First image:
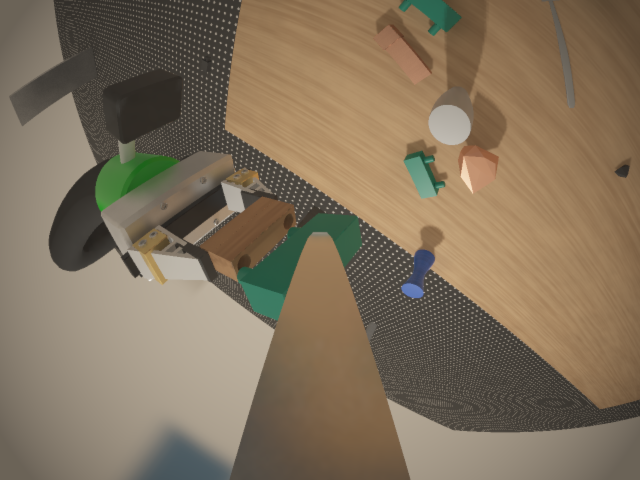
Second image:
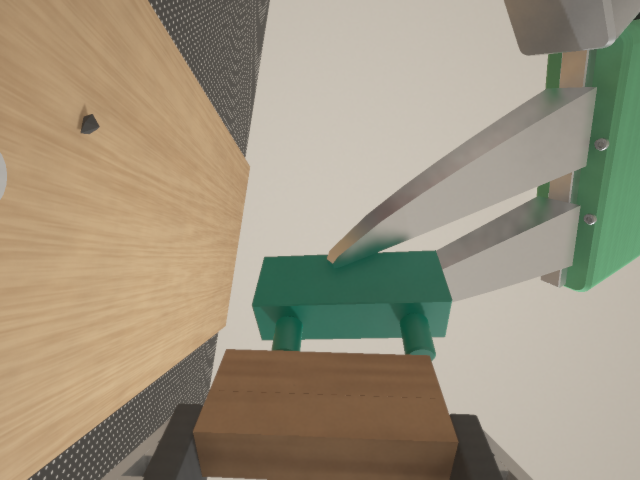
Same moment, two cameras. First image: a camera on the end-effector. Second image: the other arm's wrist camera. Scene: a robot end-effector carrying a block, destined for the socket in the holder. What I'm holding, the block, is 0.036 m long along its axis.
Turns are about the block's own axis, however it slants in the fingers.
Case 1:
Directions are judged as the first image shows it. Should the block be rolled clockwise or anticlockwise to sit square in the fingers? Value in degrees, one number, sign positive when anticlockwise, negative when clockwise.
-6

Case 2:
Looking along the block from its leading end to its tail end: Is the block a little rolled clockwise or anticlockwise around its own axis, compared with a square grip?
Clockwise

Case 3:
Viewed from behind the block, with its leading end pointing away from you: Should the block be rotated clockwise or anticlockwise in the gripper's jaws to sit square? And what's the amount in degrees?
Clockwise, 6°

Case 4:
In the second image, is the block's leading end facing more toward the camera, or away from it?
Toward

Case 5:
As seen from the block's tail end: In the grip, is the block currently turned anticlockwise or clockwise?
Anticlockwise
